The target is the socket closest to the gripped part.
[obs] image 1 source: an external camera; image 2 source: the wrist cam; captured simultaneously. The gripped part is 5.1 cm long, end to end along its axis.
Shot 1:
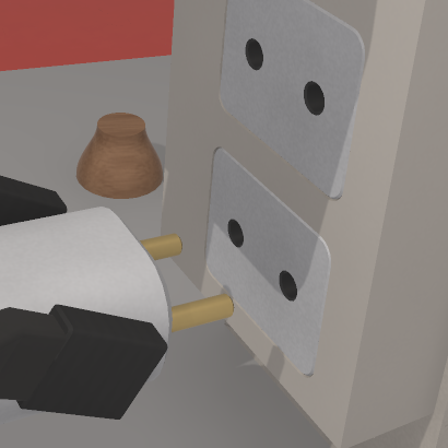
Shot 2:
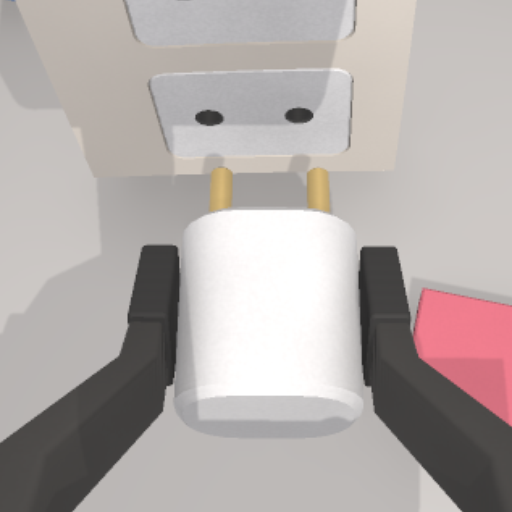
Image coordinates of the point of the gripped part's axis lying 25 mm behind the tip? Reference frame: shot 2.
[269, 284]
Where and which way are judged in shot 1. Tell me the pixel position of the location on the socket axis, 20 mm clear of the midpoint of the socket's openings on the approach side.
[173, 284]
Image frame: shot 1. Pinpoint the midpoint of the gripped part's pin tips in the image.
[202, 273]
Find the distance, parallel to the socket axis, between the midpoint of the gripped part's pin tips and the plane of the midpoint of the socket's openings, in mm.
16.0 mm
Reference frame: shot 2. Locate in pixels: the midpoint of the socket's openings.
[254, 116]
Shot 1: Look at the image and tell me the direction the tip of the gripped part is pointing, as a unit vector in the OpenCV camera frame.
[0.88, -0.14, 0.45]
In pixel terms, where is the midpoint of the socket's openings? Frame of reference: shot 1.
[260, 258]
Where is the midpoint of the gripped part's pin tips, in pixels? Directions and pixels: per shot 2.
[269, 171]
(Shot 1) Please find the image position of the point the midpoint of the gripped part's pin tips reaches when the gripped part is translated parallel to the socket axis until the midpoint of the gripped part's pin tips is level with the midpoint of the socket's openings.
[273, 251]
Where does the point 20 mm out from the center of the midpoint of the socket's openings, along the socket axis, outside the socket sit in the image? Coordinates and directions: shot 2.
[252, 199]
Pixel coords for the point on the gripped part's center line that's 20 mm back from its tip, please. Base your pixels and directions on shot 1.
[108, 295]
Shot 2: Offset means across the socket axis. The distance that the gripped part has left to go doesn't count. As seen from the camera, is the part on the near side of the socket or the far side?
near
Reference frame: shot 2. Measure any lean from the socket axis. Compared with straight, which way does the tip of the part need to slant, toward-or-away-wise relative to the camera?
Toward the camera
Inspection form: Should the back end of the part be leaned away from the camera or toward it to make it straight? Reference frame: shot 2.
The back end should be leaned 4° away from the camera.
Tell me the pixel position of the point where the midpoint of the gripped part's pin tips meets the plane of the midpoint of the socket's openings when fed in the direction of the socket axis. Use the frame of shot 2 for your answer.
[270, 105]
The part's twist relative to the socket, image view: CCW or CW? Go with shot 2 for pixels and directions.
CW
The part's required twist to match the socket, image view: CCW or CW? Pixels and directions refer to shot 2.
CCW
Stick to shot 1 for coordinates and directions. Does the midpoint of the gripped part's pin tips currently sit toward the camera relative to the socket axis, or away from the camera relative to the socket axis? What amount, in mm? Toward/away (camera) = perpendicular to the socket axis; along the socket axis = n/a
5.5 mm toward
